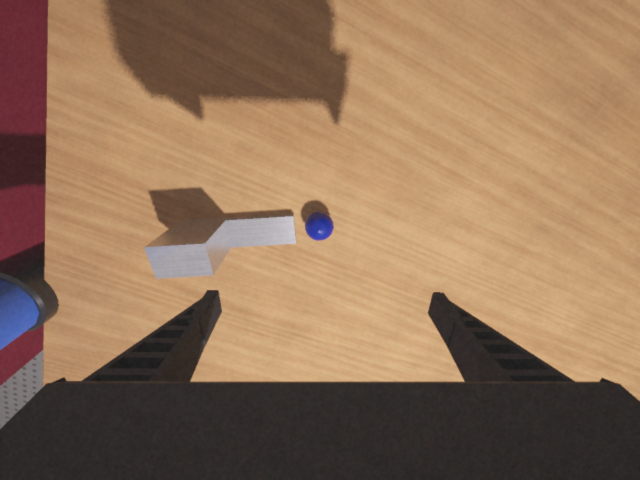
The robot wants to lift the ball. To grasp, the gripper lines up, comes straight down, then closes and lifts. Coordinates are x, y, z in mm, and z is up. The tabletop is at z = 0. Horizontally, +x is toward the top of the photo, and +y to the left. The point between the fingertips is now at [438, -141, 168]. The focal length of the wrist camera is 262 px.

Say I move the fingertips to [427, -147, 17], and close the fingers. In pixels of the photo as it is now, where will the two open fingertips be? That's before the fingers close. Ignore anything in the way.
[274, 219] and [376, 220]

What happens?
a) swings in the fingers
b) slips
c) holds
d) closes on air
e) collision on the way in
c
